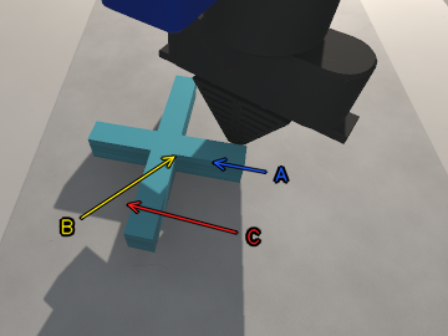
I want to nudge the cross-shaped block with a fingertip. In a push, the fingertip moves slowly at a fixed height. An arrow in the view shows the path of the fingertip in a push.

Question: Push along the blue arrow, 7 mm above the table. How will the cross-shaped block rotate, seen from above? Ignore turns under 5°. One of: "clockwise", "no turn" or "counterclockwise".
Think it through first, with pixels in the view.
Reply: The push goes from (265, 172) to (214, 162).
In the view, it goes mostly left.
The center of mass is at (166, 151).
The push's line passes through the center of mass.
Pushing left, through the center of mass, slides it with almost no turn.
Answer: no turn
